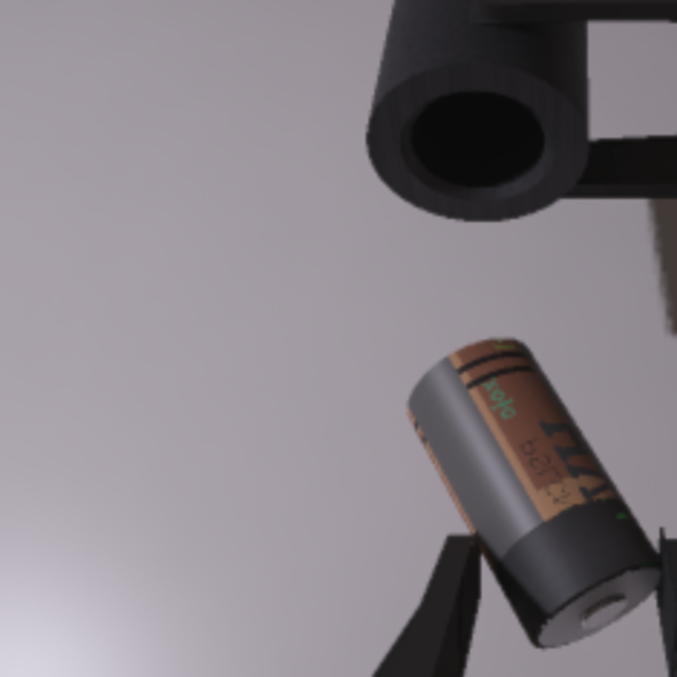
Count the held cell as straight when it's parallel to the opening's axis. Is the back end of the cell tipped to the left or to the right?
right

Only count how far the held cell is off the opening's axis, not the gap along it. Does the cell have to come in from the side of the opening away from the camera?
Yes

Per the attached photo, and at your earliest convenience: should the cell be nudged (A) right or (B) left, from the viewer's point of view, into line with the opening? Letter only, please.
B

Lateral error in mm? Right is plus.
2 mm

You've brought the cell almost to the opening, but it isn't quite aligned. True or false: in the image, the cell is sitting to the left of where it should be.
False
